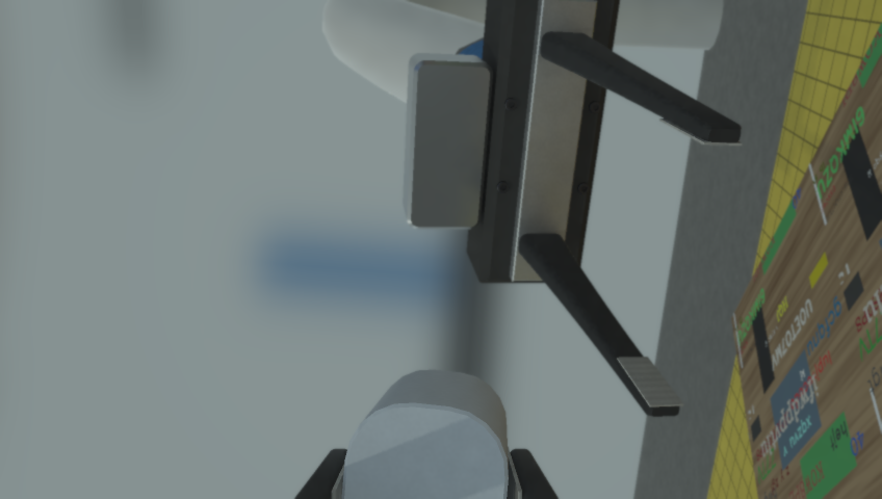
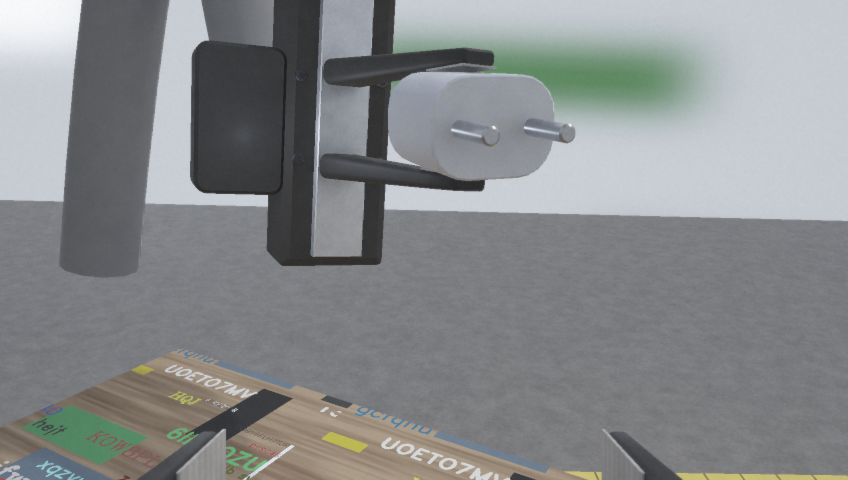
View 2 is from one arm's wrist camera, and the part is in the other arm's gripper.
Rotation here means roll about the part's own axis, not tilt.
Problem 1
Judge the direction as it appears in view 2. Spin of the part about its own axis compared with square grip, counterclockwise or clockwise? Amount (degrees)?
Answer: counterclockwise, 5°
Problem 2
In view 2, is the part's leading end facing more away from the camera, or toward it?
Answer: toward
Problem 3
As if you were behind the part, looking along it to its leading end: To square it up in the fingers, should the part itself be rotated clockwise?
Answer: no
